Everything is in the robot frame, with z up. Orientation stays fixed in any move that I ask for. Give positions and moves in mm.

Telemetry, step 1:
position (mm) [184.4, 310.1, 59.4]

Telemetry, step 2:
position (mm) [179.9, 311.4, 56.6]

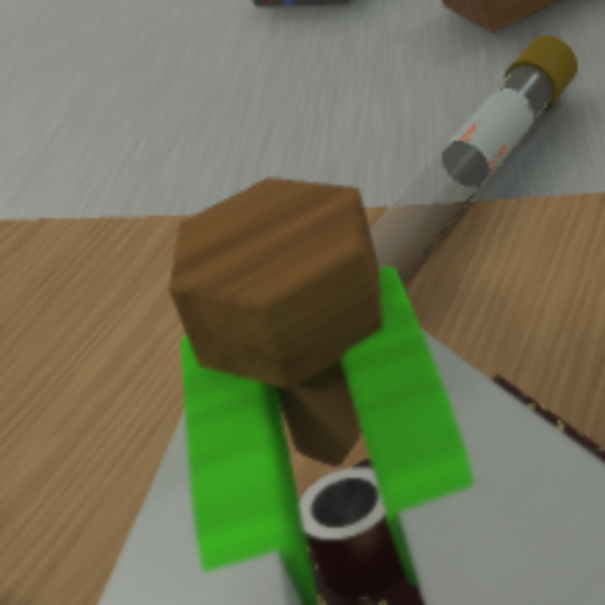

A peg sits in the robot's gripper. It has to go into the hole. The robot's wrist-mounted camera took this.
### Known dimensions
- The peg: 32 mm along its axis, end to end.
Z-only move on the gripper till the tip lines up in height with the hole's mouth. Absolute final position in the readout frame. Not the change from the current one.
[179.9, 311.4, 50.4]
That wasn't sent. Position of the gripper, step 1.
[184.4, 310.1, 59.4]
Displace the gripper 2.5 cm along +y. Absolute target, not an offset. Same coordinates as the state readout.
[179.9, 336.4, 56.6]
